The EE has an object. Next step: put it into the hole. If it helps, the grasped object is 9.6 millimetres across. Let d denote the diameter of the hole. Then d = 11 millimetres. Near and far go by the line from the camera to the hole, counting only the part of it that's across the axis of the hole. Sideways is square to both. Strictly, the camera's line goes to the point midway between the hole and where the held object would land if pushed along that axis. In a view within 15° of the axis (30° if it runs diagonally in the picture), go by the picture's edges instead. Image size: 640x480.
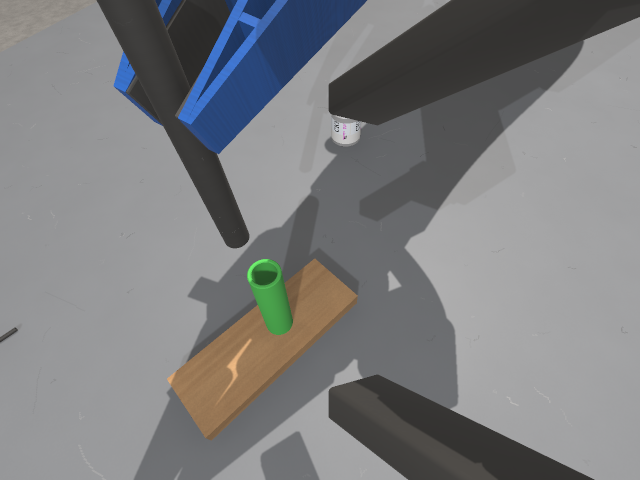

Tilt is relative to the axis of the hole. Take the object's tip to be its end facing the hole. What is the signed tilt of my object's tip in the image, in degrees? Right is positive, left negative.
2°
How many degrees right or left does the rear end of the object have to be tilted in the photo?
2° right.
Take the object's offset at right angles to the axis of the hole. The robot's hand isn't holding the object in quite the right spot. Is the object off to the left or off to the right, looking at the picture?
It's off to the left.
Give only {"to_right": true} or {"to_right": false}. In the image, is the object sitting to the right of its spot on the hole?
{"to_right": false}
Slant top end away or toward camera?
away
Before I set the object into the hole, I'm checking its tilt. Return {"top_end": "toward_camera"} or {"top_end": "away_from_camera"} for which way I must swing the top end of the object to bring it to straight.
{"top_end": "away_from_camera"}
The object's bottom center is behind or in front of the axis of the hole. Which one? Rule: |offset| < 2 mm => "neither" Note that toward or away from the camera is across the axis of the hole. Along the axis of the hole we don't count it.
behind
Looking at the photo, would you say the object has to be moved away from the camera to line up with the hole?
No
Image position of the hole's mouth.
(264, 273)
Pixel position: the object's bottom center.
(236, 237)
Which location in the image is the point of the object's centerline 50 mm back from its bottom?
(186, 129)
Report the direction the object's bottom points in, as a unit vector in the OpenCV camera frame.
[0.05, 0.55, 0.83]
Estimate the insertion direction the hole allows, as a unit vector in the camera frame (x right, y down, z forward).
[0.03, 0.59, 0.81]
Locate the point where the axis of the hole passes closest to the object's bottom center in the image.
(255, 245)
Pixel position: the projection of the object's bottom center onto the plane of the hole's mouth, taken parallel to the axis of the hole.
(247, 265)
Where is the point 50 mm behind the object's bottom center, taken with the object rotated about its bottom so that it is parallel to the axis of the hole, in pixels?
(193, 123)
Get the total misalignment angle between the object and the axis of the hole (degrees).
3°
